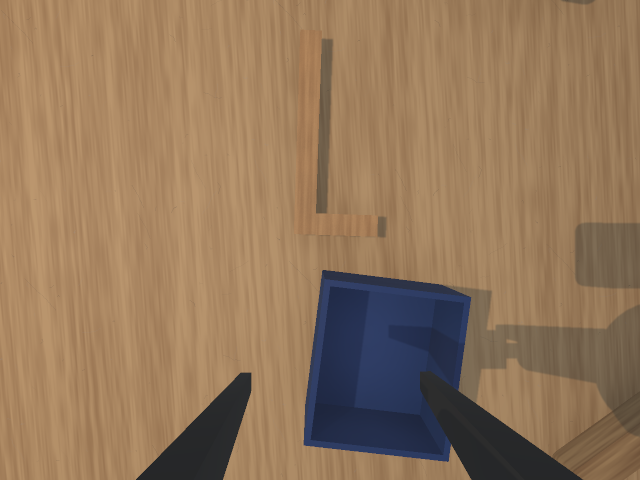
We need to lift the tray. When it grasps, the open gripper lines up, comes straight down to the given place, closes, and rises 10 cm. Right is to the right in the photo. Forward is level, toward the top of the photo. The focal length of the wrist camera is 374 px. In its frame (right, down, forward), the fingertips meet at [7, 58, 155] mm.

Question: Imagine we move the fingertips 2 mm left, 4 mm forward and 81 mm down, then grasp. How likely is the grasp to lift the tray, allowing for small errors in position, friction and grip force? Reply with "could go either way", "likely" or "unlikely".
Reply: could go either way

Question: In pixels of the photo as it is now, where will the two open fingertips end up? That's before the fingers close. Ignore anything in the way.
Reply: [268, 322] and [379, 322]
